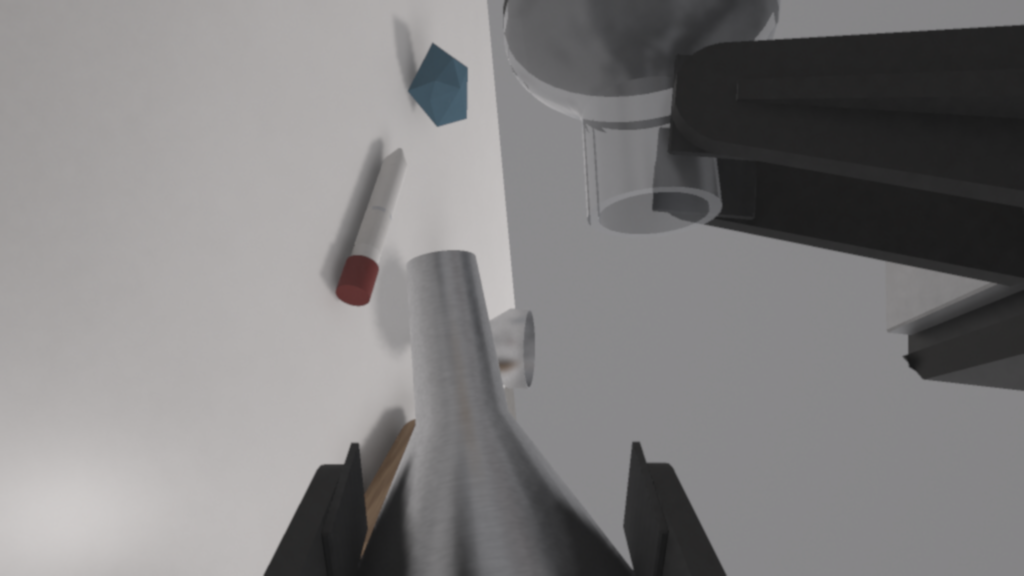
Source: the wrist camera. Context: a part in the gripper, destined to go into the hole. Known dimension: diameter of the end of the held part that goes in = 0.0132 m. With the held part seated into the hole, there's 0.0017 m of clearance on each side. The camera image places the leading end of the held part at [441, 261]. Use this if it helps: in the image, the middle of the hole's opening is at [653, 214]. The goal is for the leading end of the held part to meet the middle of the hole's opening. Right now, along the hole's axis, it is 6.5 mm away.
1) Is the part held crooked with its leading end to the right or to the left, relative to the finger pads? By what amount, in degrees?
left, 9°

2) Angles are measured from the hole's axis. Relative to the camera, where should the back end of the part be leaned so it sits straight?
Toward the camera

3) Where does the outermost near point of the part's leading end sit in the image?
[435, 251]

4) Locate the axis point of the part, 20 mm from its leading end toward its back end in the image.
[459, 394]

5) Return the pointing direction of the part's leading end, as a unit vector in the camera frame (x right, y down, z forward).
[-0.16, -0.96, 0.24]

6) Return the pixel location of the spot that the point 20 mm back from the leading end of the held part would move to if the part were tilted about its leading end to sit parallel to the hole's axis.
[440, 396]

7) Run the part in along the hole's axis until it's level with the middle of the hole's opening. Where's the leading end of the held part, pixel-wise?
[441, 221]

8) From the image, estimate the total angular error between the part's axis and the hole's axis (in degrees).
8°
